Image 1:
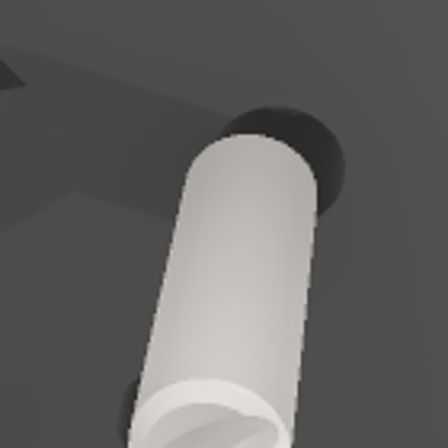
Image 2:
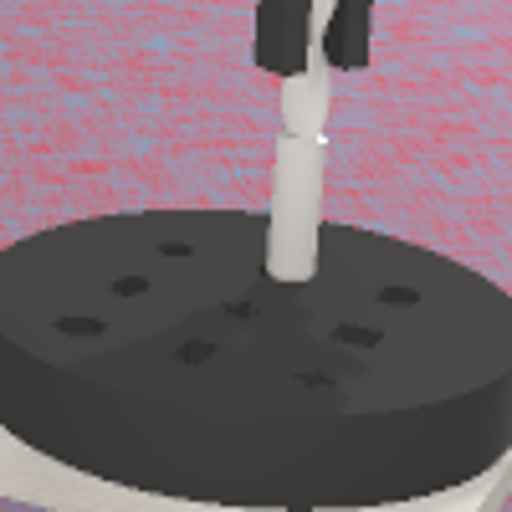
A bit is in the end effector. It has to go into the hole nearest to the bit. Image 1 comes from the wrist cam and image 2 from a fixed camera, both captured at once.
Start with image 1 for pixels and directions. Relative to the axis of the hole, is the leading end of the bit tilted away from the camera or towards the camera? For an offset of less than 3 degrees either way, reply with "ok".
ok

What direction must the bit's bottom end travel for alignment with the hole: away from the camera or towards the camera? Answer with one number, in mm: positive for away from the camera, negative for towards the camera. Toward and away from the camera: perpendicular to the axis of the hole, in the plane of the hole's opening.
-2.3

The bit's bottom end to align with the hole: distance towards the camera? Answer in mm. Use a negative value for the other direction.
2.3
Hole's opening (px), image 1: x=277, y=167
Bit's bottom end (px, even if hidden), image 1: x=252, y=186
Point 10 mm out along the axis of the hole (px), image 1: x=269, y=224
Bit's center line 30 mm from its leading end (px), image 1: x=220, y=381
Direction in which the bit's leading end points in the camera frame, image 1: [0.08, -0.31, 0.95]
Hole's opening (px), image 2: x=282, y=271
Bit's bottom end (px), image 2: x=290, y=275
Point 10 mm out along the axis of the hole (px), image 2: x=285, y=236
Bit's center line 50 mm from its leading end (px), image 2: x=305, y=94
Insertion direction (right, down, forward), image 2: [-0.01, 0.95, 0.31]
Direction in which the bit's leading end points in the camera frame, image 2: [-0.01, 0.95, 0.31]
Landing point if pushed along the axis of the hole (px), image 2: x=290, y=275
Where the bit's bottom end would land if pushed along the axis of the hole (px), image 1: x=252, y=185
